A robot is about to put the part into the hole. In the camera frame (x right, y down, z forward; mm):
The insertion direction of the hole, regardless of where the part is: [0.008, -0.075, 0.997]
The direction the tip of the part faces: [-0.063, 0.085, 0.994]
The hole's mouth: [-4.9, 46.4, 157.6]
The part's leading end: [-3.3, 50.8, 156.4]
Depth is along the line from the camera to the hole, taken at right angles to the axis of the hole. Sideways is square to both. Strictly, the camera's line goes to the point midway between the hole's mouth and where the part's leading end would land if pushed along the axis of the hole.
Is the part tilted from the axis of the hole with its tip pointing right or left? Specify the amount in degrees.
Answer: Left, 3.3°

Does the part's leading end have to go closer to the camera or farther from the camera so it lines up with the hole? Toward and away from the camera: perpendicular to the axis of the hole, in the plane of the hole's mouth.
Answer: Closer

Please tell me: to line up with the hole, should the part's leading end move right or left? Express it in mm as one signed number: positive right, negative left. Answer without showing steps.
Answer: -2

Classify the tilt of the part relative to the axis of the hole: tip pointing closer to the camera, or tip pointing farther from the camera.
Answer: Farther
